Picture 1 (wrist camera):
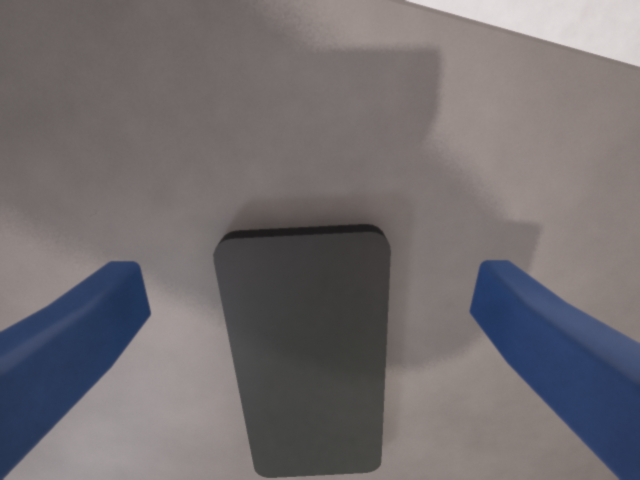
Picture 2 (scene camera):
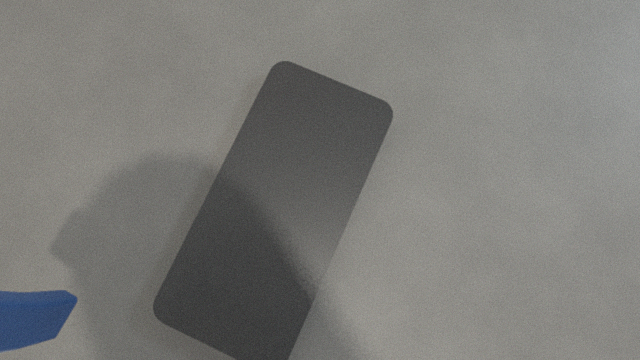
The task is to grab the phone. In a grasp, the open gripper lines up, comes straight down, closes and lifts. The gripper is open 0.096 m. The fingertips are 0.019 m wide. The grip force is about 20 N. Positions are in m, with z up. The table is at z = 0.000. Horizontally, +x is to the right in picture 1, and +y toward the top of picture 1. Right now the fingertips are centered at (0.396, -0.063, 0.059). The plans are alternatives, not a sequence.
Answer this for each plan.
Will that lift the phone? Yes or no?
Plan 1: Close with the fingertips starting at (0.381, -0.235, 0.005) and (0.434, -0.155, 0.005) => No
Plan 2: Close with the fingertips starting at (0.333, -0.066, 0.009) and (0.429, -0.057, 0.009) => No
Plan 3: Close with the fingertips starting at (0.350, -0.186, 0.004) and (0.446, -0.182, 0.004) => Yes
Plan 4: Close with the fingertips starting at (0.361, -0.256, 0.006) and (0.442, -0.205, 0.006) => No
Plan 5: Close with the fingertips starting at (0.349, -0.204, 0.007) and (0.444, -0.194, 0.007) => Yes
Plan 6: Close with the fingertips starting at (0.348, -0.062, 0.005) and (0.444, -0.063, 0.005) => No
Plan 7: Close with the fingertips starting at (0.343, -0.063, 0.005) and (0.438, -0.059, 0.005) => No
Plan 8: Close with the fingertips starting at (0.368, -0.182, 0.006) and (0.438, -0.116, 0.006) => No
